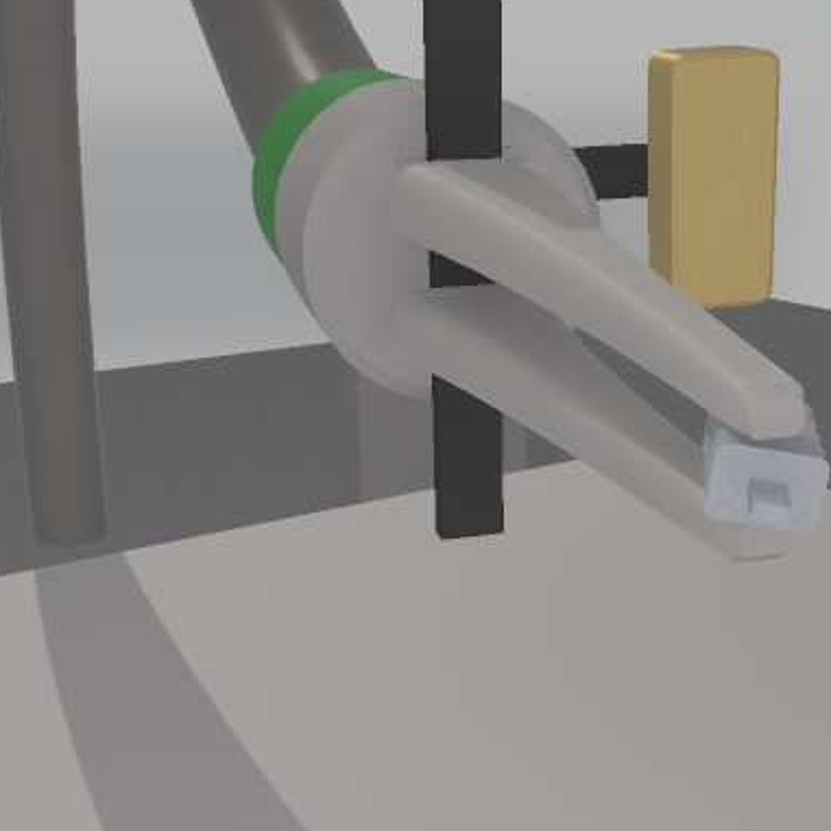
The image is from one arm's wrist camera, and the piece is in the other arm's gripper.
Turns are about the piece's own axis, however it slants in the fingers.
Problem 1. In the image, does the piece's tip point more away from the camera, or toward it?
Toward

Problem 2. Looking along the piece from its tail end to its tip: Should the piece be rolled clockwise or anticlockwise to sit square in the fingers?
Clockwise

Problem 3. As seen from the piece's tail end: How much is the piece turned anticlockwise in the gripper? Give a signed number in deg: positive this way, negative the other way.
7
